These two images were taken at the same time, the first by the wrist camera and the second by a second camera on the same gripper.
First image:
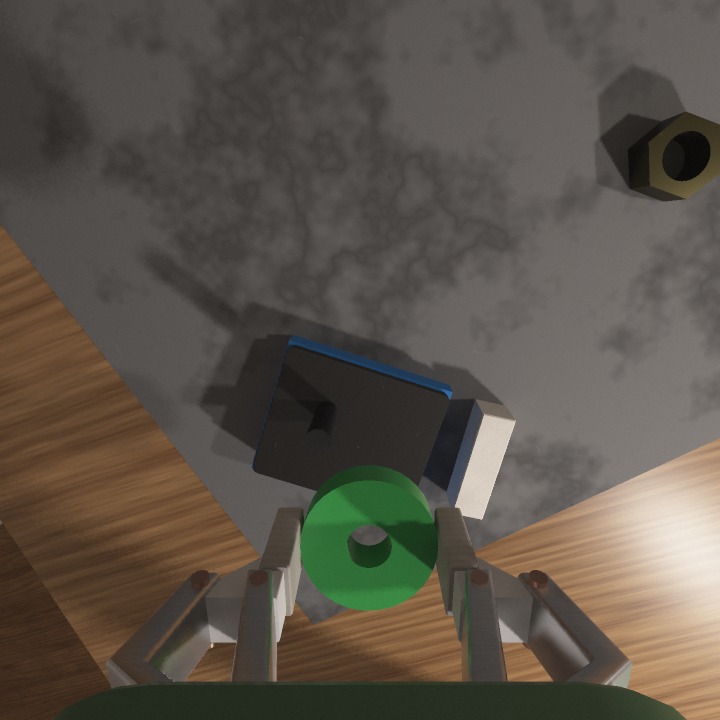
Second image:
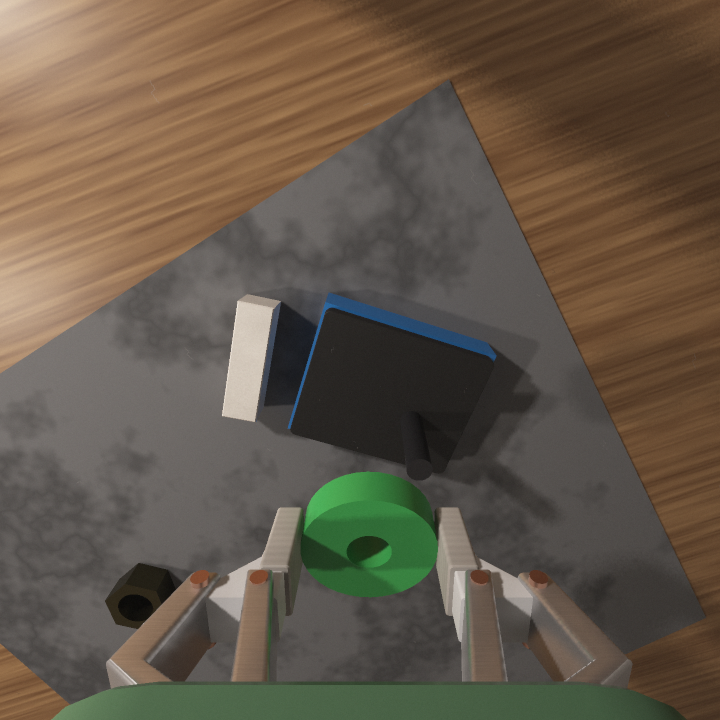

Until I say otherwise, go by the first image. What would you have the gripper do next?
Tilt the held spacer's tail end 3.5 degrees farther from the camera, pivoting on its leading end. Move the held spacer 0.0238 m left and 0.0091 m closer to the camera. Then slide it straight on.
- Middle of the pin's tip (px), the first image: (317, 441)
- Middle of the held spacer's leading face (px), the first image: (369, 525)
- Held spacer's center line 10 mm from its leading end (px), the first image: (369, 542)
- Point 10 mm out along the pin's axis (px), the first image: (314, 451)
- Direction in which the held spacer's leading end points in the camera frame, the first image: [0.00, -0.11, 0.99]
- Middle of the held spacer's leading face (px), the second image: (369, 520)
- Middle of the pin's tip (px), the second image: (419, 470)
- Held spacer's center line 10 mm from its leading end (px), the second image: (369, 545)
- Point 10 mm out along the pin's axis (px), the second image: (422, 485)
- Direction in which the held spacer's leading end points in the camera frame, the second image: [0.00, -0.43, 0.90]
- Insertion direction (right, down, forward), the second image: [0.00, -0.37, 0.93]
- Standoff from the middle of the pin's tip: 0.0429 m
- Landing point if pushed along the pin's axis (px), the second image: (369, 446)
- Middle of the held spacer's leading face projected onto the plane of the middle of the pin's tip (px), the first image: (369, 468)

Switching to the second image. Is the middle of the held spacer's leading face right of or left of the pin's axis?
Left

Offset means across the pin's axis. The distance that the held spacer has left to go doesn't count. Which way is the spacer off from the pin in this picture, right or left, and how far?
Left, 21.0 mm
